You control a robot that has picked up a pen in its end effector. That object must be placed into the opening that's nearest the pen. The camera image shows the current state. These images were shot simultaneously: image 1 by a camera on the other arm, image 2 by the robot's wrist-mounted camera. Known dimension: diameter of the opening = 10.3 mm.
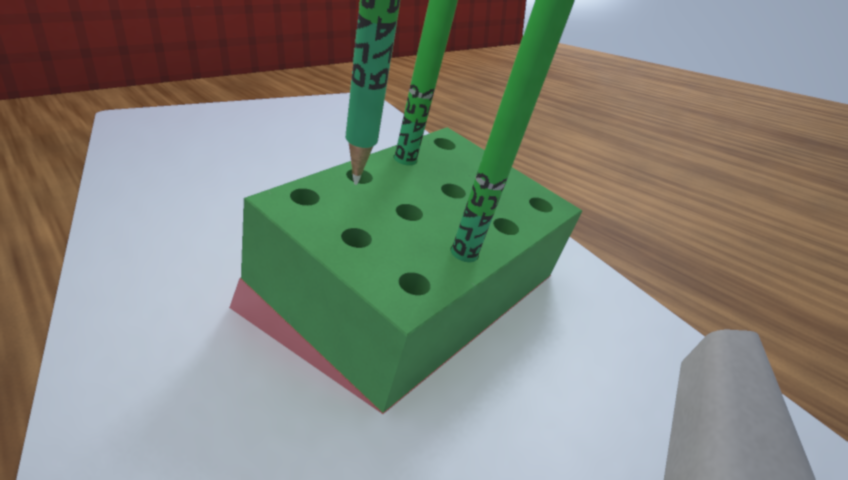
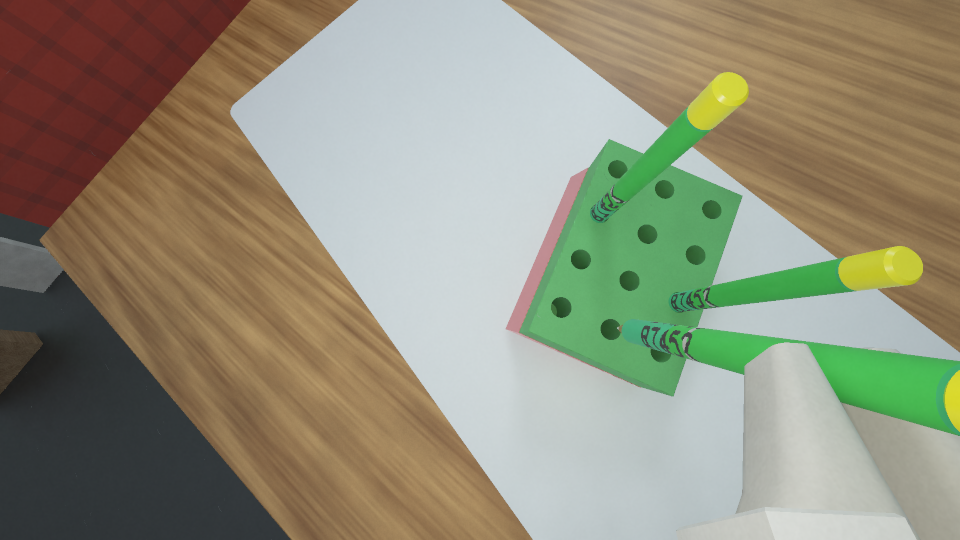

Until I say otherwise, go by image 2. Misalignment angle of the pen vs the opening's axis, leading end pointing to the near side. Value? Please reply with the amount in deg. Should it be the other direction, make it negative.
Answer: -1
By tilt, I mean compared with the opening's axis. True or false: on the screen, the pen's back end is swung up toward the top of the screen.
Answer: False
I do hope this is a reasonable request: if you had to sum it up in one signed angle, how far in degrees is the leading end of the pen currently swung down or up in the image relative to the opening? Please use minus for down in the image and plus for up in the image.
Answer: +5°
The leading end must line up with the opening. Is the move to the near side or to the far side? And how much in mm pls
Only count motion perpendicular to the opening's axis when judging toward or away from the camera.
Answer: far side, 4 mm
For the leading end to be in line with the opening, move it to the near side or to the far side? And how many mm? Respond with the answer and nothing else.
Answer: far side, 4 mm
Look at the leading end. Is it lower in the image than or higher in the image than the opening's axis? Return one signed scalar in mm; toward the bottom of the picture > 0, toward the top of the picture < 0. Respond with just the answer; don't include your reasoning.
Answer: 0
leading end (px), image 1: (355, 183)
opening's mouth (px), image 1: (356, 237)
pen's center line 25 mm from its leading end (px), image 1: (365, 114)
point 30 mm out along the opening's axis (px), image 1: (371, 160)
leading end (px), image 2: (618, 328)
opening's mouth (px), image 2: (610, 329)
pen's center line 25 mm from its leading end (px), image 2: (642, 332)
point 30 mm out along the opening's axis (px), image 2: (635, 328)
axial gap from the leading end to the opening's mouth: 20 mm
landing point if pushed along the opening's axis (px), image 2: (603, 328)
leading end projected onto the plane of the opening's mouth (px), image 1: (346, 233)
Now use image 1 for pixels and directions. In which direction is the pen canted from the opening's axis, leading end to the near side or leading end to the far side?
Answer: far side
